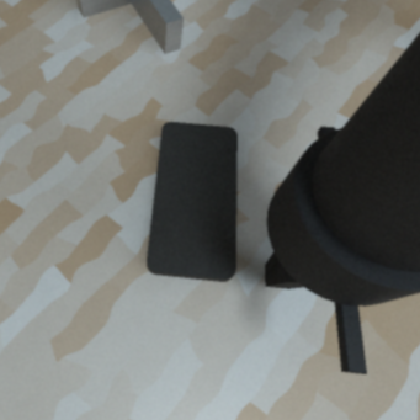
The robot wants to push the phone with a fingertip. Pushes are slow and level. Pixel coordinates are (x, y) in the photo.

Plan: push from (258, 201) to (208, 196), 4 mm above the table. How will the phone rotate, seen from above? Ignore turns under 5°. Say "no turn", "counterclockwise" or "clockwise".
no turn
